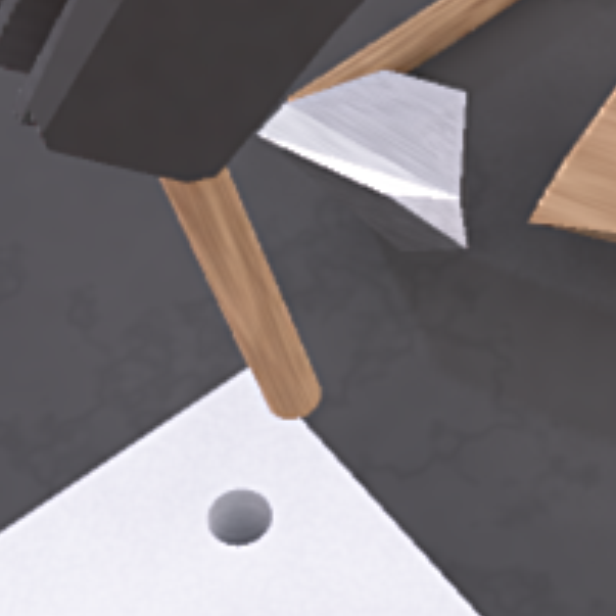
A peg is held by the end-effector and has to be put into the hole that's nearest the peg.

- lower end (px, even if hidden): [295, 400]
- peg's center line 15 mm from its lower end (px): [250, 300]
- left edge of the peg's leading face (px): [275, 406]
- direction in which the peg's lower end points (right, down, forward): [0.15, 0.45, 0.88]
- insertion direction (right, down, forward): [0.01, 0.42, 0.91]
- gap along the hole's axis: 15.3 mm
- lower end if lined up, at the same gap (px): [216, 435]
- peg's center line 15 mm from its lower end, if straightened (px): [275, 305]
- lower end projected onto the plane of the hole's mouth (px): [313, 483]
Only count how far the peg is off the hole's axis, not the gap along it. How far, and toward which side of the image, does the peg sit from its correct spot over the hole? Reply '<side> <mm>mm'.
right 7.8mm
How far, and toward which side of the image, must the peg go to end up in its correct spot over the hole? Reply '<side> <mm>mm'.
left 7.8mm
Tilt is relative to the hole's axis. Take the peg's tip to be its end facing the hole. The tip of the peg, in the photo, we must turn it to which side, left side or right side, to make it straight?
left
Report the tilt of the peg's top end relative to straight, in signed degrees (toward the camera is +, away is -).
-4.4°
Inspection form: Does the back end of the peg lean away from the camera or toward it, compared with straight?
The back end leans 4.4° away from the camera.
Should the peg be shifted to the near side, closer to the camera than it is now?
Yes
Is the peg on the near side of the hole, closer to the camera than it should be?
No
